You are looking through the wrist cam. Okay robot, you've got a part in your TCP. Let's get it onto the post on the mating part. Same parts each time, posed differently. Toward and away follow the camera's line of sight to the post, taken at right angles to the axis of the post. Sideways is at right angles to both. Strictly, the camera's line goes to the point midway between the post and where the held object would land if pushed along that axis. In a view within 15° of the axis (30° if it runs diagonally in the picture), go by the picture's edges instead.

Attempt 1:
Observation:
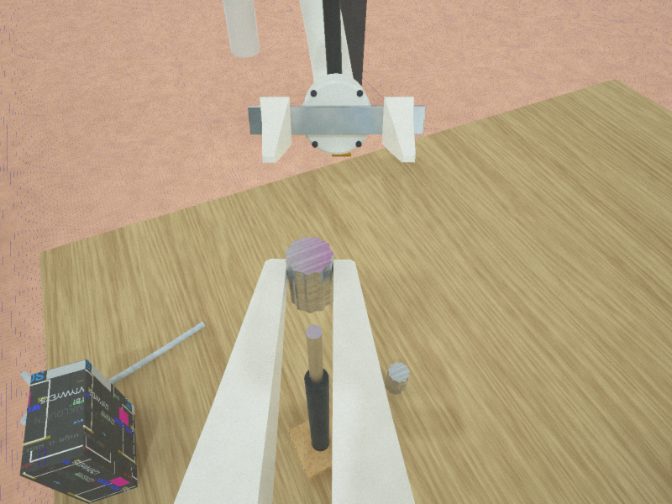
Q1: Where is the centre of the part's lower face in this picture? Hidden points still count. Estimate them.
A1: [311, 294]

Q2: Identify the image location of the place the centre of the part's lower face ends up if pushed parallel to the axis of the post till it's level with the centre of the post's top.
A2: [313, 331]

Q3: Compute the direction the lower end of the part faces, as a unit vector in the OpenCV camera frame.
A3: [-0.01, 0.63, 0.77]

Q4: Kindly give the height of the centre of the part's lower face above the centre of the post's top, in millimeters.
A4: 26.2

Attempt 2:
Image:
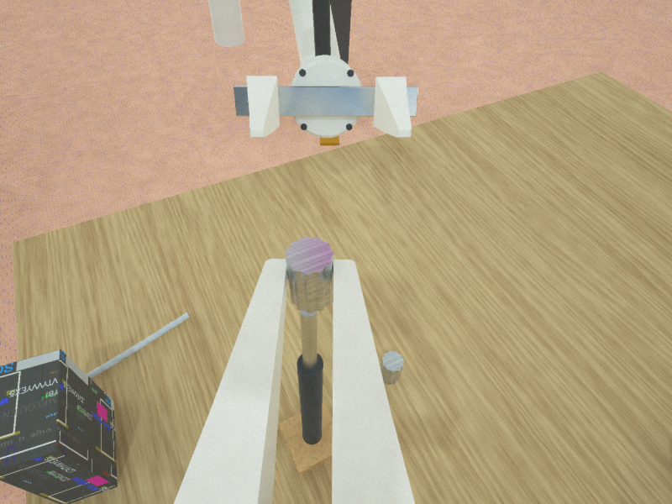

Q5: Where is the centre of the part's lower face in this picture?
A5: [311, 294]

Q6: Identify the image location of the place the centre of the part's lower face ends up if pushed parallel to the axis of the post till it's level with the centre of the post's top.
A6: [311, 309]

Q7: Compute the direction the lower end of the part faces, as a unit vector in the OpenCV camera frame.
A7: [-0.01, 0.63, 0.77]

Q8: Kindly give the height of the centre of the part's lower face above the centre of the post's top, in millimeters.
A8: 9.8

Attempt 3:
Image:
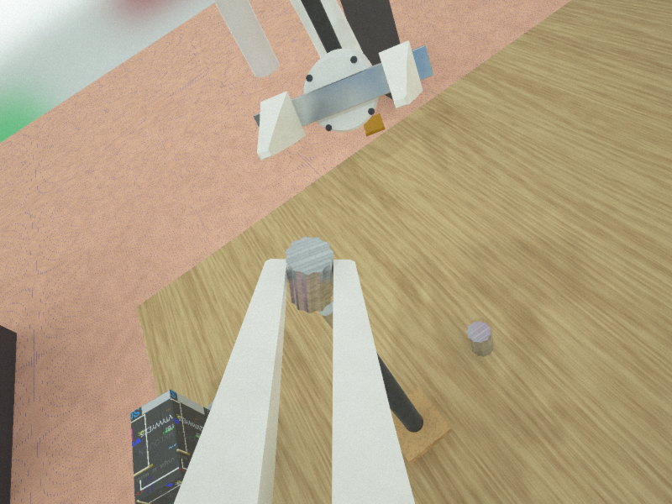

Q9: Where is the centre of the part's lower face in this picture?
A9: [311, 294]

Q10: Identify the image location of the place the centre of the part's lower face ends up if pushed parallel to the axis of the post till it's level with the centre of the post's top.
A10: [325, 312]

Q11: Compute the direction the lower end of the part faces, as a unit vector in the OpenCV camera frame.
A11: [-0.01, 0.63, 0.77]

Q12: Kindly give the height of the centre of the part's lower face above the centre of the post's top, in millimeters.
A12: 13.0

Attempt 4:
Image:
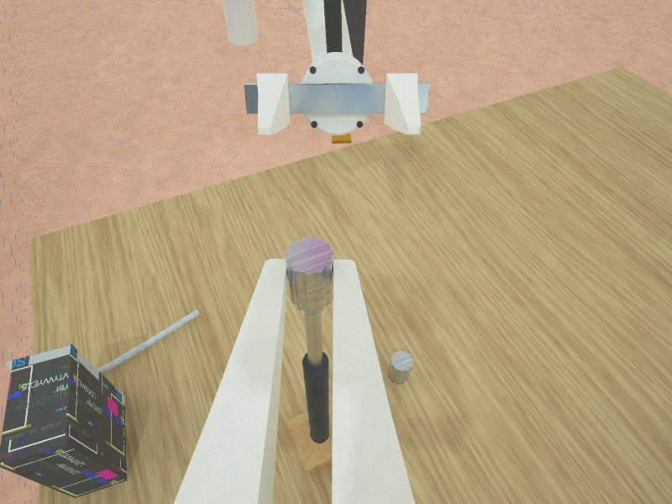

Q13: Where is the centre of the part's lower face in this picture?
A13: [311, 294]

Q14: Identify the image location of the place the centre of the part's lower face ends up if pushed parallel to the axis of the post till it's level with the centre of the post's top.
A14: [312, 307]

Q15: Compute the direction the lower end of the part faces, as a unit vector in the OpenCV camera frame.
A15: [-0.01, 0.63, 0.77]

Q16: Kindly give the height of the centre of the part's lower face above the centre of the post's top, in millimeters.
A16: 8.3

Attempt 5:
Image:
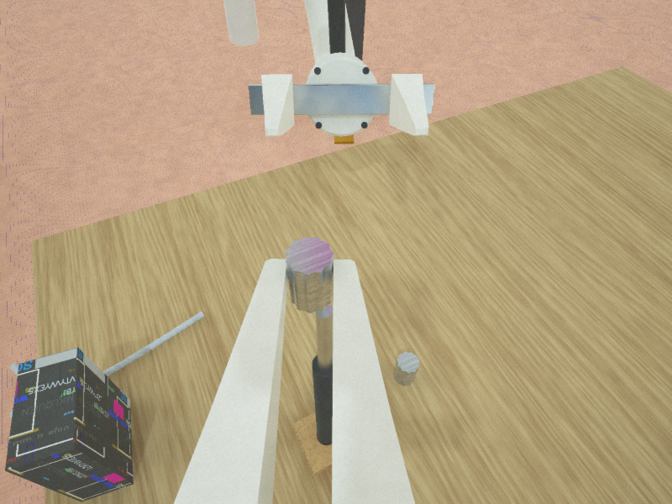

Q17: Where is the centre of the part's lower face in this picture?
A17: [311, 294]

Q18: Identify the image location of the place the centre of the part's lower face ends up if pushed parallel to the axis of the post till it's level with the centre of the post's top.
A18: [312, 307]

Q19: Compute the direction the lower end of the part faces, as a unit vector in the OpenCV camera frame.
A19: [-0.01, 0.63, 0.77]

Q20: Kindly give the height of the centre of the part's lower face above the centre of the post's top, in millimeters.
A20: 8.2
